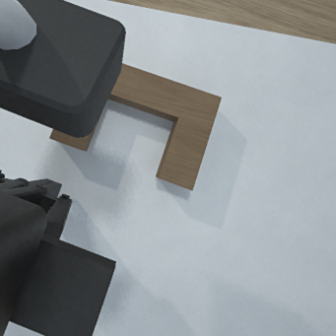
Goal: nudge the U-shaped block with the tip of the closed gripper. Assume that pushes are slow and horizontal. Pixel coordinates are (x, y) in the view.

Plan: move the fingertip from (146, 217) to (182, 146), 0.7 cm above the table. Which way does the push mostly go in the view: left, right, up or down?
up

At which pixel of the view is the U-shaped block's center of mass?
(139, 112)

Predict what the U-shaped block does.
It slides, and turns counterclockwise by about 25° (seen from above).
